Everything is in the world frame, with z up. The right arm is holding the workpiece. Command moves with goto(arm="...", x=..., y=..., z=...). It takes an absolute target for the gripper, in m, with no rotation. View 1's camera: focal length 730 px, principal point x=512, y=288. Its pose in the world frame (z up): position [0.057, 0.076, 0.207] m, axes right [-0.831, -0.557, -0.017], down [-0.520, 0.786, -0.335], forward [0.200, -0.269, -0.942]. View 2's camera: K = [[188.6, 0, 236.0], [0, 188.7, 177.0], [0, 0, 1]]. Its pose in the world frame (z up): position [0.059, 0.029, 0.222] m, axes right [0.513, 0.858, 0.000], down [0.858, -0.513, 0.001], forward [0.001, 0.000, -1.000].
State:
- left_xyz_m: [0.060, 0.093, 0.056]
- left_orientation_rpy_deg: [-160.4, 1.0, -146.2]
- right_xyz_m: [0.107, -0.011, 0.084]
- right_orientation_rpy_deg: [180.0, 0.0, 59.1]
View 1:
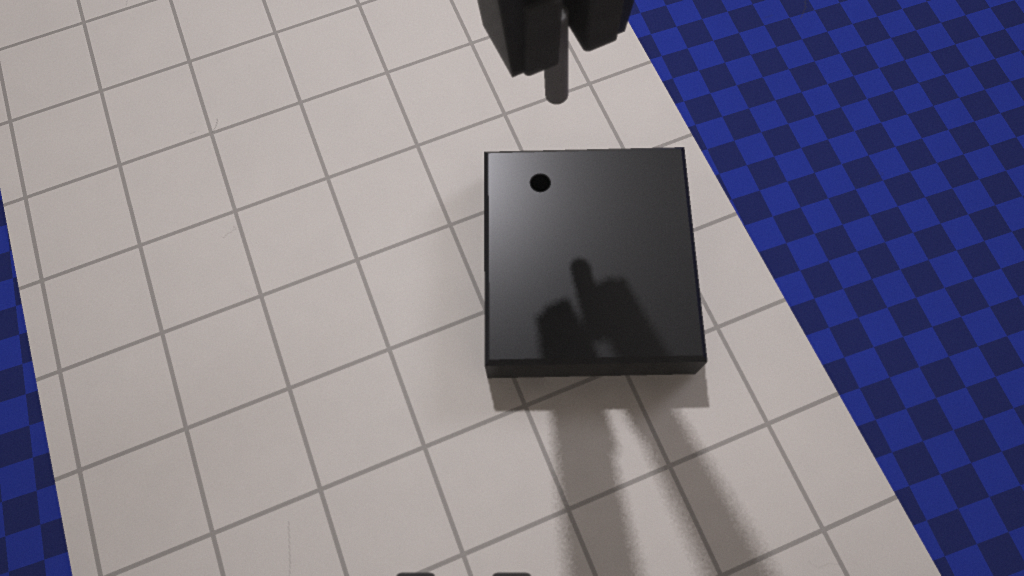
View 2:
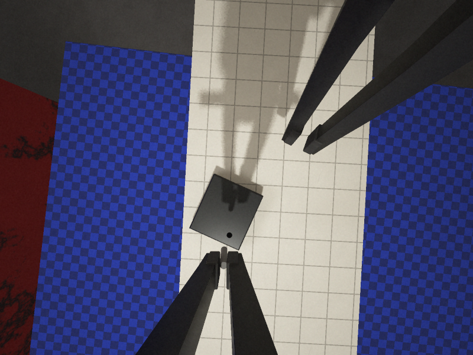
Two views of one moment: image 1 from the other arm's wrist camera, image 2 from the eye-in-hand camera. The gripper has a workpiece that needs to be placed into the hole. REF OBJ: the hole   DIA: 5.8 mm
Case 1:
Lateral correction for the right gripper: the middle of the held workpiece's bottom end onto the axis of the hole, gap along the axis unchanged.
goto(arm="right", x=0.109, y=-0.009, z=0.084)

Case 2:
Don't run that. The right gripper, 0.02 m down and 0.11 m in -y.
goto(arm="right", x=0.107, y=-0.121, z=0.064)
